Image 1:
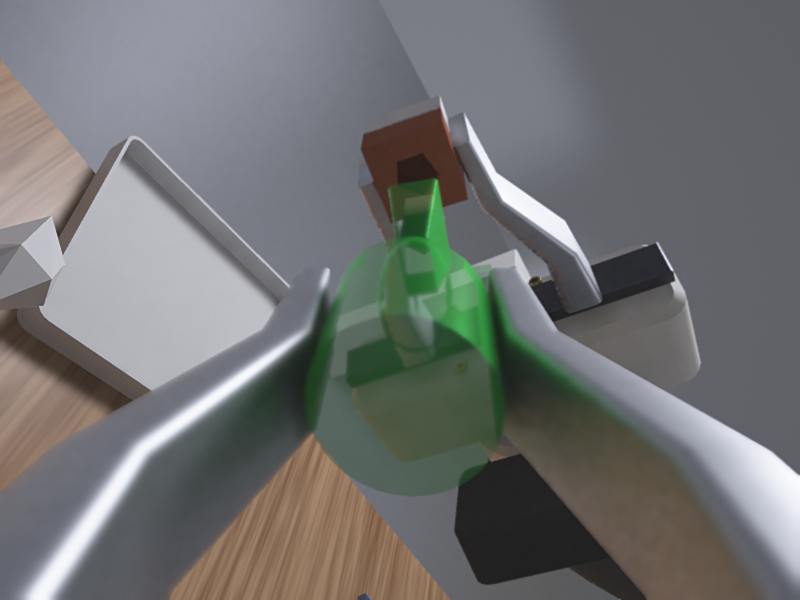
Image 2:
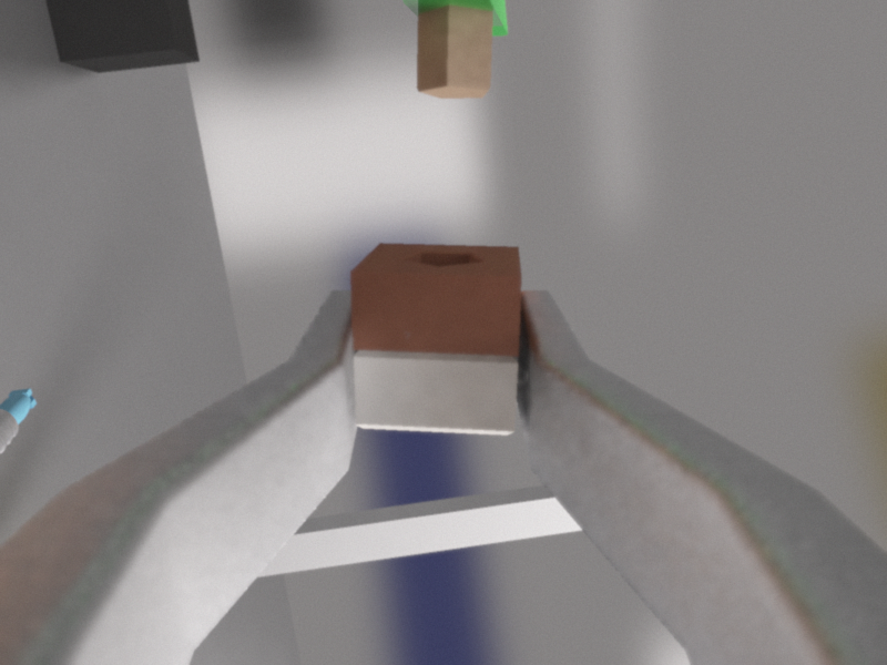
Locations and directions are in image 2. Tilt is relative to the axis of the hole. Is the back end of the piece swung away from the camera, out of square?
Yes
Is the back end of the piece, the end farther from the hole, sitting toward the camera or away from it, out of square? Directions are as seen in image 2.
Away from it
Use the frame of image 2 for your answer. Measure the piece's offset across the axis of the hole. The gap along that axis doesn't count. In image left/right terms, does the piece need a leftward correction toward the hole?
Yes
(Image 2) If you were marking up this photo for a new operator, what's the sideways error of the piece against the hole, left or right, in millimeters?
Right, 2 mm
